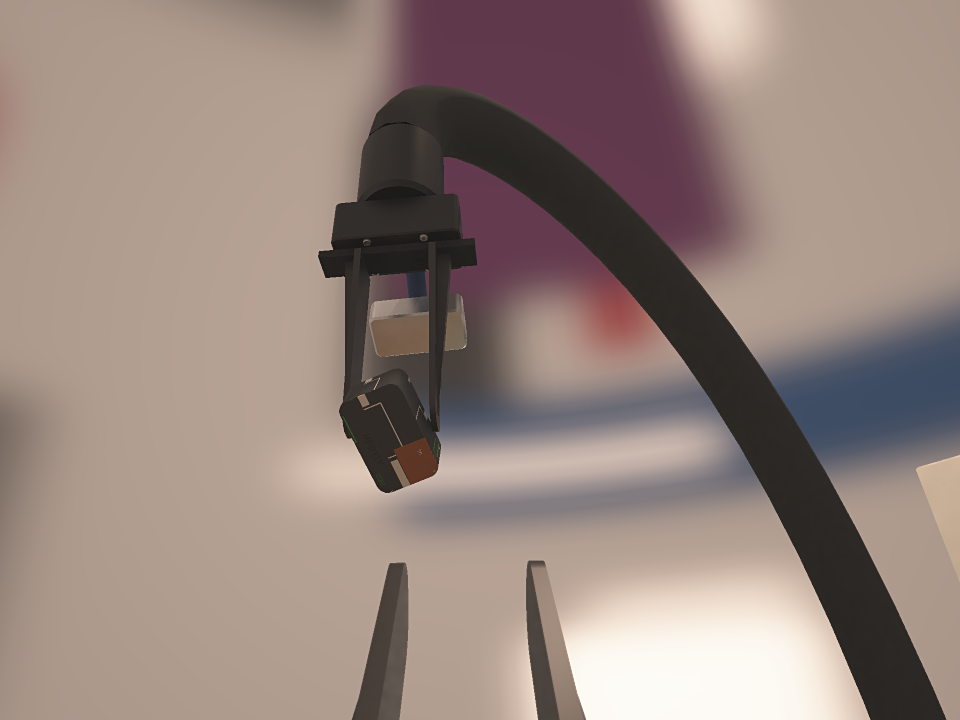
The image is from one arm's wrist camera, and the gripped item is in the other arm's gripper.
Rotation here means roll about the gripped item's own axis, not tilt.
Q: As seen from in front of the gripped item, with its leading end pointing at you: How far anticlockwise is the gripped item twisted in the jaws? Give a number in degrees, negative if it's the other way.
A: 19
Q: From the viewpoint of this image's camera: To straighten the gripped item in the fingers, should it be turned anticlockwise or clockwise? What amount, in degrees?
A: 19 deg clockwise
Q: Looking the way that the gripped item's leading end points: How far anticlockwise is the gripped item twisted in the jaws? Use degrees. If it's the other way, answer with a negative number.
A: -19
